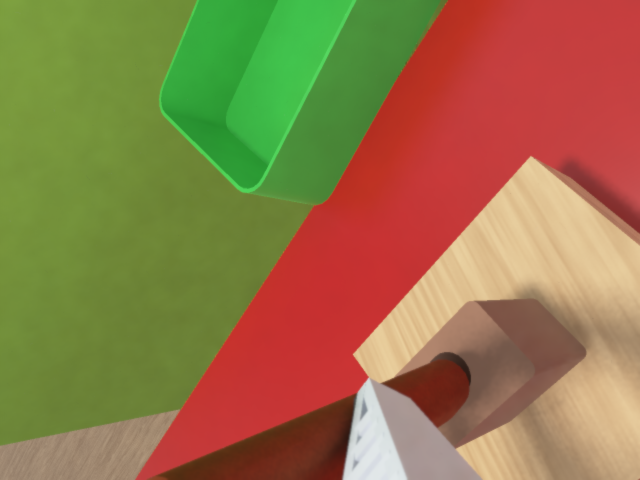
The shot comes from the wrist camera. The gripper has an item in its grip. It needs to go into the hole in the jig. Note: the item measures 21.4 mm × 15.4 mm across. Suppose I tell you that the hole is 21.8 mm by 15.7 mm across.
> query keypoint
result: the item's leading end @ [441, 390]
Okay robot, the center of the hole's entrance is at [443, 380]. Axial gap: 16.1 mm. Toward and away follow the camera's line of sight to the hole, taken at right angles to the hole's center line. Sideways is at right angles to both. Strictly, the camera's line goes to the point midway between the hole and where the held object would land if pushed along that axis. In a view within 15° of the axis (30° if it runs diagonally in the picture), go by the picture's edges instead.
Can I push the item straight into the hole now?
No. Swing the item's rear end 5° up in the image and 2° away from the camera, pivoting on its tip. Turn it 6° clockwise, as seen from its rear end. Shift the item 2.7 mm up in the image and 7.0 mm away from the camera. Then guide it straight in.
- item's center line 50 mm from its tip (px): [353, 436]
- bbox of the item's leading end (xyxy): [416, 362, 467, 418]
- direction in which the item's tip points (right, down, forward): [0.59, 0.01, 0.80]
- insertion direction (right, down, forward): [0.64, 0.07, 0.76]
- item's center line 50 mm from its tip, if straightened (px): [342, 420]
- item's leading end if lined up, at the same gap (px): [419, 387]
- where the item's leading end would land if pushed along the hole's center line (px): [463, 383]
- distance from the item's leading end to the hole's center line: 7.5 mm
